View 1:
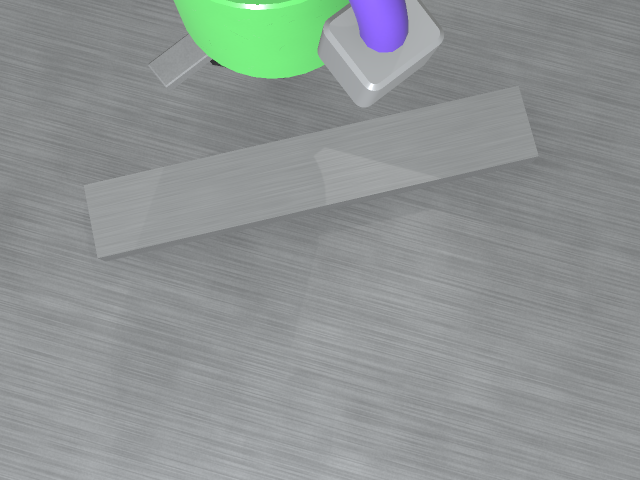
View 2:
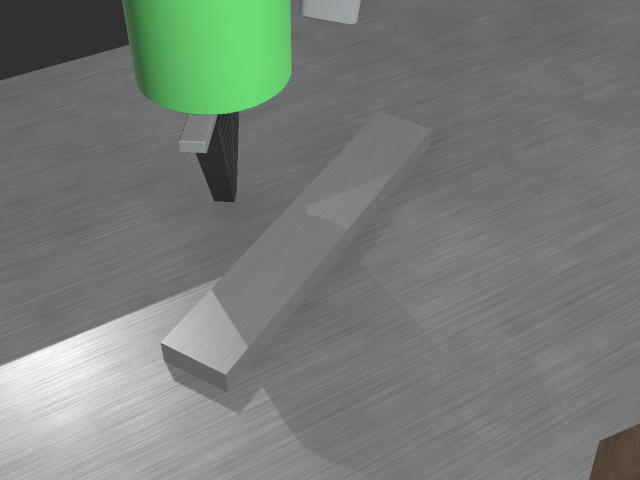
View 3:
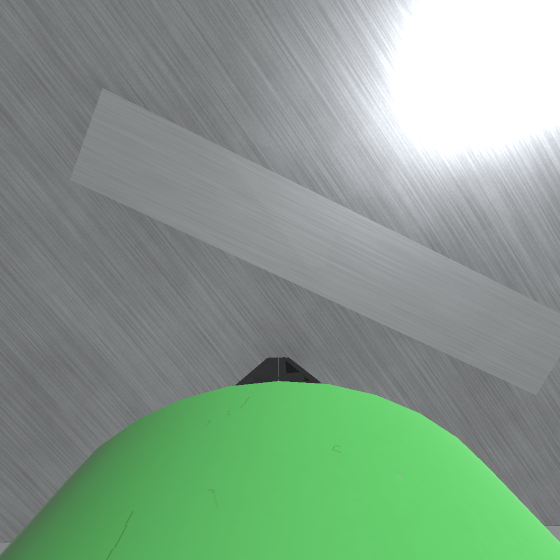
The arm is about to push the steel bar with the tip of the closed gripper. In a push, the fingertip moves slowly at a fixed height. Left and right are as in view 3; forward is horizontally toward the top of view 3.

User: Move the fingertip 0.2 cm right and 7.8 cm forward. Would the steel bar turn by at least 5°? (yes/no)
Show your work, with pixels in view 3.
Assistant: The push goes from [278, 369] to [283, 176].
In view 3, it goes mostly up.
The center of mass is at [334, 254].
The push's line passes left of the center of mass.
Pushing up, left of the center of mass, turns it clockwise.
Answer: yes
